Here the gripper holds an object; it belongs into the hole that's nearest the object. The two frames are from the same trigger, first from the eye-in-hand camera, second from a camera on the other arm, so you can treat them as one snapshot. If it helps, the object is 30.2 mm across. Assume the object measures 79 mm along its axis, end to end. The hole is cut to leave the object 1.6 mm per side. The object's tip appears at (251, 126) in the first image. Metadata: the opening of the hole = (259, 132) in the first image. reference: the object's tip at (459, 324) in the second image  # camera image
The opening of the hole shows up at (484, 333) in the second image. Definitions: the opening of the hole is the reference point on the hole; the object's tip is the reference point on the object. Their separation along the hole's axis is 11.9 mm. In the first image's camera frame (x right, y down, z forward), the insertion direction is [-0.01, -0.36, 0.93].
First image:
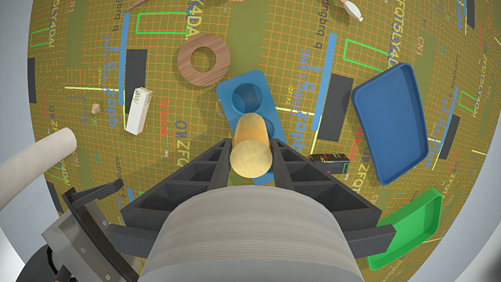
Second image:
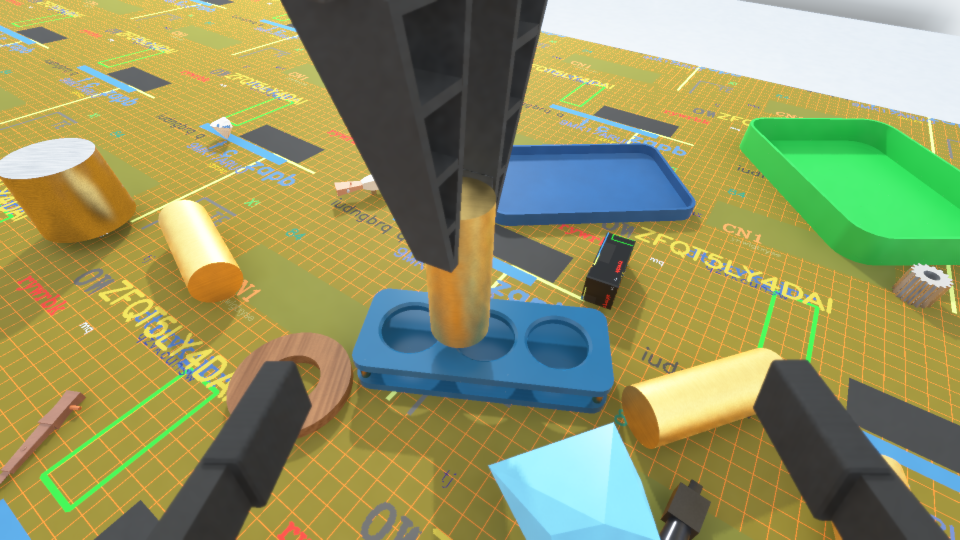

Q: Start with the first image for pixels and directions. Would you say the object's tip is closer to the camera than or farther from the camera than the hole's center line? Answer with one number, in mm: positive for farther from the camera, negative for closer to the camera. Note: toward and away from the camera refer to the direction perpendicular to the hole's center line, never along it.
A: -11.0

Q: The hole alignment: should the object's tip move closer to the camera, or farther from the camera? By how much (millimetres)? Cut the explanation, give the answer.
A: 11.0 mm farther

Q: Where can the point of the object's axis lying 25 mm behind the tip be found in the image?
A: (251, 134)

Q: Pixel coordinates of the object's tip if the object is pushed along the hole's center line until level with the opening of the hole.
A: (251, 123)

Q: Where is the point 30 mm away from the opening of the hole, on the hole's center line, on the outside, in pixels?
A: (260, 142)

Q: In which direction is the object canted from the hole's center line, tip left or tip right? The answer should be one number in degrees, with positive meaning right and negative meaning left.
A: 0

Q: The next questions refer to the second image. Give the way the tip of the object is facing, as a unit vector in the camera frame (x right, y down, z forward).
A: [-0.03, 0.72, 0.69]

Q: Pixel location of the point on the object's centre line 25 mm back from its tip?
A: (459, 291)

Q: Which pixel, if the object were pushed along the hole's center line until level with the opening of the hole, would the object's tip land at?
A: (459, 338)

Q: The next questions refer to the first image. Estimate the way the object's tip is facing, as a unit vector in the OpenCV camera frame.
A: [-0.01, -0.36, 0.93]

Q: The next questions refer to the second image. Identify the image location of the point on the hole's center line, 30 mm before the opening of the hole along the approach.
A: (486, 296)
